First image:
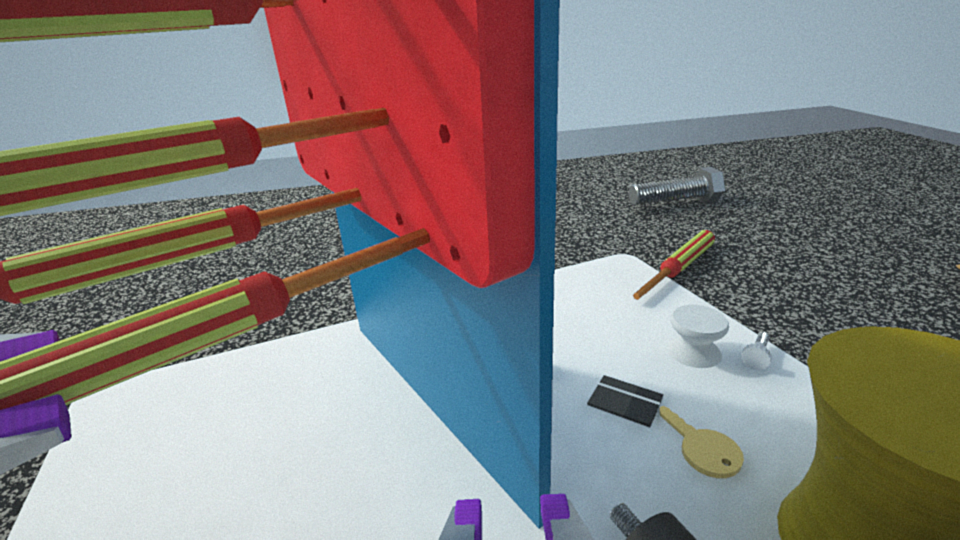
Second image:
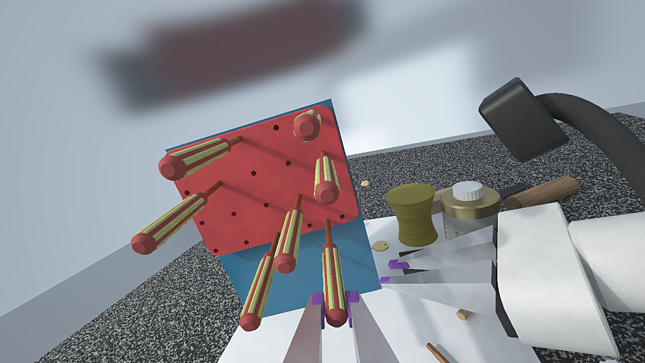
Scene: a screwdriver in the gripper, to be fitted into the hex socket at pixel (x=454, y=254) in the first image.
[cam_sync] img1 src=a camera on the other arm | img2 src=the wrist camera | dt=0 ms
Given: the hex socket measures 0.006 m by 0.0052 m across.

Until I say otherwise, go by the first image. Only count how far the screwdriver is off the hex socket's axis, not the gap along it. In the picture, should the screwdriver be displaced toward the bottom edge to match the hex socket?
Yes

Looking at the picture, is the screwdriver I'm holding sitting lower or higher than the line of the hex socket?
higher

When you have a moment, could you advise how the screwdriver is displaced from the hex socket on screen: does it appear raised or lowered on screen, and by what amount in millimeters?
Raised, 8 mm

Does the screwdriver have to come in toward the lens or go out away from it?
in

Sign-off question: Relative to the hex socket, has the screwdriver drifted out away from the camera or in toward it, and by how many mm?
Out away from the camera, 14 mm

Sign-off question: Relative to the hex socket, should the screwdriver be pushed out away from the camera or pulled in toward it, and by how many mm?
In toward the camera, 14 mm

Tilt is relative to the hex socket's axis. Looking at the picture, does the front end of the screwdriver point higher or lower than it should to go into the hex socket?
higher

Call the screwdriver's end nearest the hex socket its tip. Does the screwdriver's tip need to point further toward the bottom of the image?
Yes

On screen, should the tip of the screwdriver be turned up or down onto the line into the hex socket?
down
